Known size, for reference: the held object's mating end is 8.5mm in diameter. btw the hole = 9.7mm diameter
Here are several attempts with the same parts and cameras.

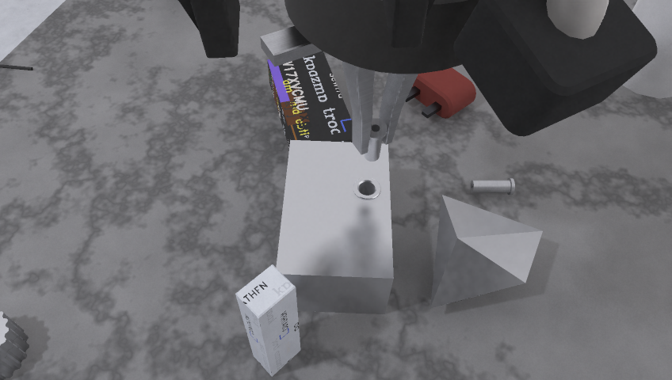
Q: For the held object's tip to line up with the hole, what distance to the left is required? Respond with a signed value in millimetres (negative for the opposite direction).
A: 0.4
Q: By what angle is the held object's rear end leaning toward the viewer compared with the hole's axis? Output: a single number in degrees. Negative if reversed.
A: 12.5
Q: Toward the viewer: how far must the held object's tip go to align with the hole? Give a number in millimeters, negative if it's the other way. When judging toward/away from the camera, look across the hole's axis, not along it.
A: 3.4
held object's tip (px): (371,154)

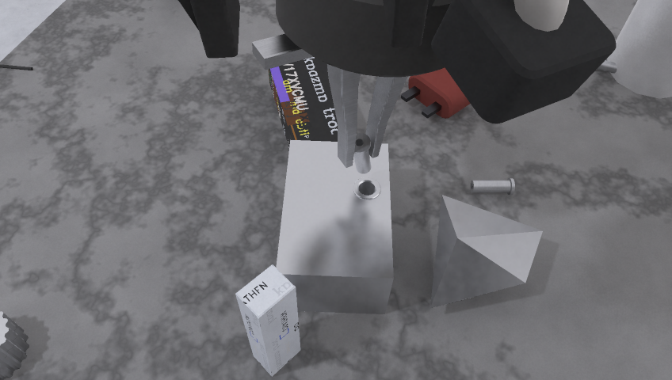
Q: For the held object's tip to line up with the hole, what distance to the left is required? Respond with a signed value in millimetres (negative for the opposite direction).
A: -3.2
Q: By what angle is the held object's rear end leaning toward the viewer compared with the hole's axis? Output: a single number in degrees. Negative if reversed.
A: 12.9
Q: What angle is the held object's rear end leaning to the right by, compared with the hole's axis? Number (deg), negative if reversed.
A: -7.2
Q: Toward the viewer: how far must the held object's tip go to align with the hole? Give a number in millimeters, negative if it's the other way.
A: 3.7
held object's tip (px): (363,167)
